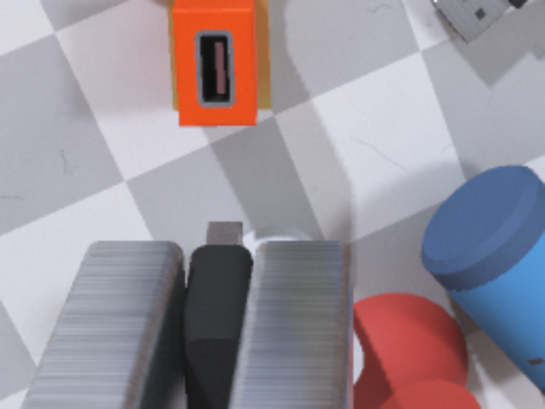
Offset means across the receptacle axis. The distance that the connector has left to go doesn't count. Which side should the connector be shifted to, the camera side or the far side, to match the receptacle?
The camera side, 2.7 mm.
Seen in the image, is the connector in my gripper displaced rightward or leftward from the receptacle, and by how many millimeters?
Rightward, 5.4 mm
